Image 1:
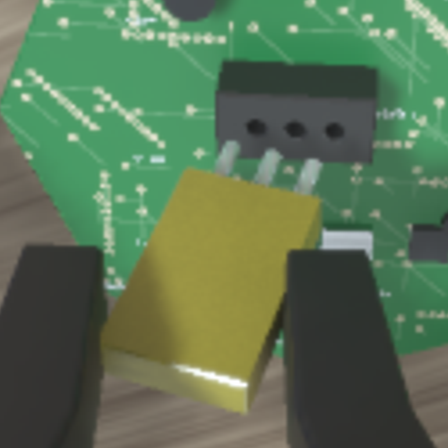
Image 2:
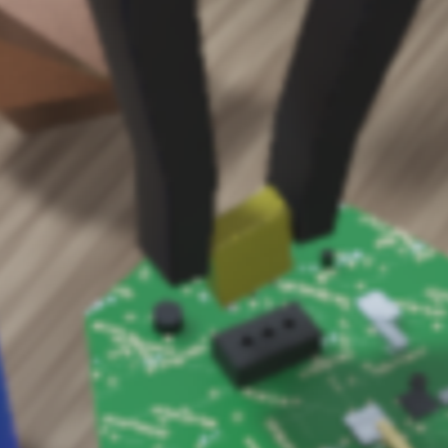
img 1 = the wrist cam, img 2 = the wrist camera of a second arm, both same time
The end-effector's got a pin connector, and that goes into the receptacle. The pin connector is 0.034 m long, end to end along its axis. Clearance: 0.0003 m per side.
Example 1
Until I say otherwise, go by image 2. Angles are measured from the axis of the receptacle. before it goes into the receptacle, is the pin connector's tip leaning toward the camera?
no

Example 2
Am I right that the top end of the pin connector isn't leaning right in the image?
Yes

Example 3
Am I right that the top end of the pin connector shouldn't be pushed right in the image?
No

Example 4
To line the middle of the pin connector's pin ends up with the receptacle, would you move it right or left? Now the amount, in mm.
Right, 3.8 mm

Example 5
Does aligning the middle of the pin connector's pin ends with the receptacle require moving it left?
No

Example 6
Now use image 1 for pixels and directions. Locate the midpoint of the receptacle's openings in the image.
(295, 131)

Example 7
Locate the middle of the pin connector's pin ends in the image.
(273, 155)

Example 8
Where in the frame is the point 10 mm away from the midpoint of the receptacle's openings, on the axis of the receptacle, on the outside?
(290, 179)

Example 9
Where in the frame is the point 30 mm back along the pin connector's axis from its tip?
(183, 353)

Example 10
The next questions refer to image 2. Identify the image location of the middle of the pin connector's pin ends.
(252, 294)

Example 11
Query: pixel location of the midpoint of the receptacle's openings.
(268, 332)

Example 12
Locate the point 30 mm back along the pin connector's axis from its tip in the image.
(242, 226)

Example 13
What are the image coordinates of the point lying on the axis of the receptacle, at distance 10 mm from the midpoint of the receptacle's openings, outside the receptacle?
(270, 301)

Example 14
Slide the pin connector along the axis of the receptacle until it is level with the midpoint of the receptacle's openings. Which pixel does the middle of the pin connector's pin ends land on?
(250, 324)

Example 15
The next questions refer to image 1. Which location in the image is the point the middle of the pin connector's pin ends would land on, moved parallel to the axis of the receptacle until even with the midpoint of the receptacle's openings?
(278, 108)

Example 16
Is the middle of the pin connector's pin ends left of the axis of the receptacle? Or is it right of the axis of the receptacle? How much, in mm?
Left, 2.4 mm

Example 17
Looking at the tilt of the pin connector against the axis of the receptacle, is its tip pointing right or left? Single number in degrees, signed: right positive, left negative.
+13

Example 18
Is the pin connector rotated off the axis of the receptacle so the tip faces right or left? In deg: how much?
Right, 13°
